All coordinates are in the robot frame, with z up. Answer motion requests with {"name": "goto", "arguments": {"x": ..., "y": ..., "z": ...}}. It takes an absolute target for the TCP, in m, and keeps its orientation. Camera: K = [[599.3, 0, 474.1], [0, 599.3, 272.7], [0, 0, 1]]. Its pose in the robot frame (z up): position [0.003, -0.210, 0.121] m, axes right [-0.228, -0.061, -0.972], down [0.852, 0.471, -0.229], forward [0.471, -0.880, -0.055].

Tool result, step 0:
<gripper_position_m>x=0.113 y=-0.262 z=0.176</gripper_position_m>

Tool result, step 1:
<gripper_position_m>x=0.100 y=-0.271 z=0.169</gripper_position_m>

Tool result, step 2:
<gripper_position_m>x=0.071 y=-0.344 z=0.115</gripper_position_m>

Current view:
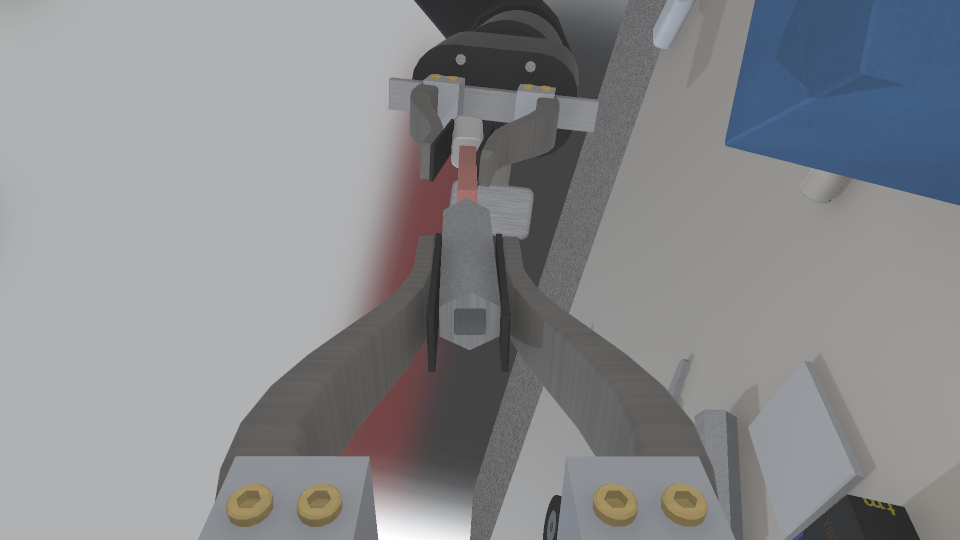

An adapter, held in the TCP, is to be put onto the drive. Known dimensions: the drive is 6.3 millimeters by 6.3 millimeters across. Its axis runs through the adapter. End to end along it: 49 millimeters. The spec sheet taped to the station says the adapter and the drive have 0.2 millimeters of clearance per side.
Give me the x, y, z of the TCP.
x=0.071 y=-0.344 z=0.115
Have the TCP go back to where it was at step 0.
{"name": "goto", "arguments": {"x": 0.113, "y": -0.262, "z": 0.176}}
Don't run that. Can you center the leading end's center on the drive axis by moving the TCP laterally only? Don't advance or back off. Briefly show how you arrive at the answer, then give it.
Now at x=0.071 y=-0.344 z=0.115
Move by x=0.002 y=0.000 z=-0.001
x: 0.071 + 0.002 = 0.073
y: -0.344 + 0.000 = -0.344
z: 0.115 - 0.001 = 0.114
Final answer: {"name": "goto", "arguments": {"x": 0.073, "y": -0.344, "z": 0.114}}
